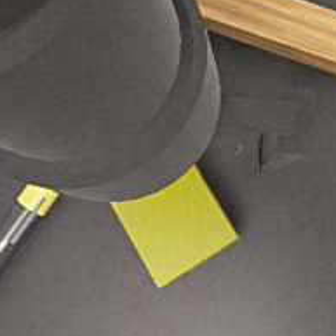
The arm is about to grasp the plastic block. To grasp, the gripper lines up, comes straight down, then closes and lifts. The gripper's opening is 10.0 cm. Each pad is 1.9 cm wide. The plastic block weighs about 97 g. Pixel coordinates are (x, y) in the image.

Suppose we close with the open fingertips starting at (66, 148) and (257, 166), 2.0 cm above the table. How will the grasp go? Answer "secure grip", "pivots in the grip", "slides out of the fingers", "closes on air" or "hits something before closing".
slides out of the fingers
